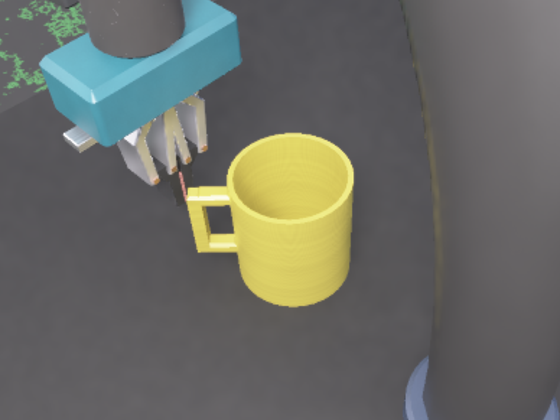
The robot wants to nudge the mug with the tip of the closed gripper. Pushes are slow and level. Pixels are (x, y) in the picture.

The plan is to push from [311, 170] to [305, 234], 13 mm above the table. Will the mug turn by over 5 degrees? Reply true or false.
true
